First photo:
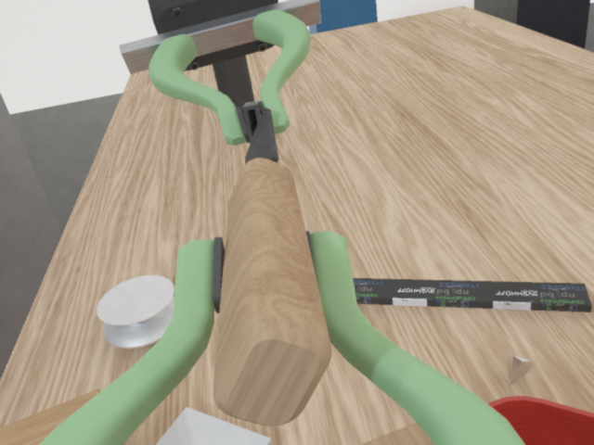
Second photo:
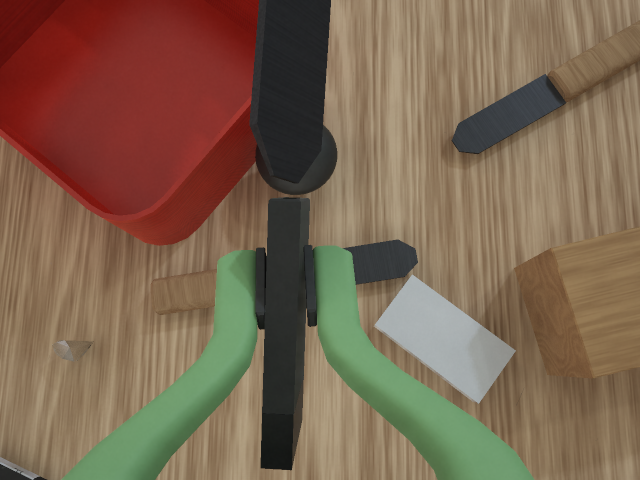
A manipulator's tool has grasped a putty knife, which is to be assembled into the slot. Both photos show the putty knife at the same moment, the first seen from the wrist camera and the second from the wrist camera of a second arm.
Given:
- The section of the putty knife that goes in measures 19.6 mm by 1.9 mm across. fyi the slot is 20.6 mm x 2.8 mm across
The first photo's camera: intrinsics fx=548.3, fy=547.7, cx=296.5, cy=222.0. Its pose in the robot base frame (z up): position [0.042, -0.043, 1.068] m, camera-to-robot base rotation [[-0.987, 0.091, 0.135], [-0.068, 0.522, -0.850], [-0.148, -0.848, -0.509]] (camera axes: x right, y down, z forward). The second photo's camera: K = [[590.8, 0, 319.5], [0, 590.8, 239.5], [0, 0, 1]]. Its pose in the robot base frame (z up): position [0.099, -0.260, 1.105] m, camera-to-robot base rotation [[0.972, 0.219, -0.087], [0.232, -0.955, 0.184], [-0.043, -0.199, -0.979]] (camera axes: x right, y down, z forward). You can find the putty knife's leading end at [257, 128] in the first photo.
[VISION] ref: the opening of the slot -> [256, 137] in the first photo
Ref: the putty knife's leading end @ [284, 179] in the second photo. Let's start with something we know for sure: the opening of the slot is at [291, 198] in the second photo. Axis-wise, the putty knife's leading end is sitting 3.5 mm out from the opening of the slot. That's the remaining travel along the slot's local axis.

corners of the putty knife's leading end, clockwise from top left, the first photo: [259, 118], [262, 119], [254, 137], [252, 136]
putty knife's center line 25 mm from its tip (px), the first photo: [258, 148]
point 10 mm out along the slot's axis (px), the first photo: [256, 139]
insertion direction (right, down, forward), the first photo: [-0.07, -0.24, 0.97]
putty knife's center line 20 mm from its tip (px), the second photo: [292, 77]
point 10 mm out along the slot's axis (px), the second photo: [293, 146]
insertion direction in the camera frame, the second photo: [-0.04, 1.00, 0.08]
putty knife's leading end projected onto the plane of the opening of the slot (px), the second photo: [284, 198]
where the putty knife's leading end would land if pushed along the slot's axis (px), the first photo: [257, 127]
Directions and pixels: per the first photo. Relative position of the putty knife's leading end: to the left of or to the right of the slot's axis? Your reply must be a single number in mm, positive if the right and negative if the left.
0.4
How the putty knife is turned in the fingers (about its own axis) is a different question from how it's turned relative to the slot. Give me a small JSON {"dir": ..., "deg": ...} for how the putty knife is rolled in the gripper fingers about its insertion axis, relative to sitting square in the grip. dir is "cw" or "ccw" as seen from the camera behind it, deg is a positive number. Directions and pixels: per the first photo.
{"dir": "cw", "deg": 26}
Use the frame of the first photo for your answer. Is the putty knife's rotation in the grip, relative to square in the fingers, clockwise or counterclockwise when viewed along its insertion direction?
Clockwise
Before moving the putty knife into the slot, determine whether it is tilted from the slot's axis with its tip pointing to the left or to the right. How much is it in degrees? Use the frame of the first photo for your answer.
1° left
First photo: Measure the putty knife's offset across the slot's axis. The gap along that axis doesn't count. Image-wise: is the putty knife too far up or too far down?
Too far up
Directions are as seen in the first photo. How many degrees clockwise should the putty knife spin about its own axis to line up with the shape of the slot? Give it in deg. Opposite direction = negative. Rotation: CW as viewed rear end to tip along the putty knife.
-33
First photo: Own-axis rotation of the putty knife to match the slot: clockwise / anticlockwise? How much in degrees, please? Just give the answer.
33° anticlockwise
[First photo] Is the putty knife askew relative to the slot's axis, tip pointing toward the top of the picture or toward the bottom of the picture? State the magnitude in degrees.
11° up
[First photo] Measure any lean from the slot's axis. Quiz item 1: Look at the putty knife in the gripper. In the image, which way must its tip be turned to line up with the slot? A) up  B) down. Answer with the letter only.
B
